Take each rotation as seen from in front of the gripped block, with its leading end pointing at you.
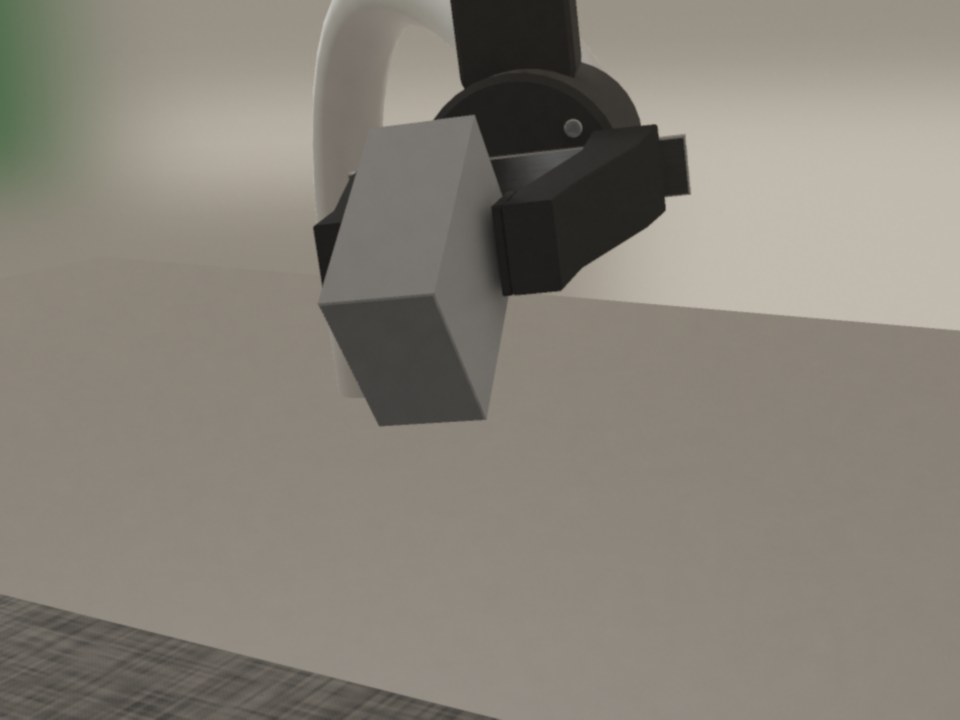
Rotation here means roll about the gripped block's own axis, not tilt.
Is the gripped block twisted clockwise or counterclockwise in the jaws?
counterclockwise
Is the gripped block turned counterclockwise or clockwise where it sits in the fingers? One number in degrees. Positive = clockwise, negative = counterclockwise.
-4
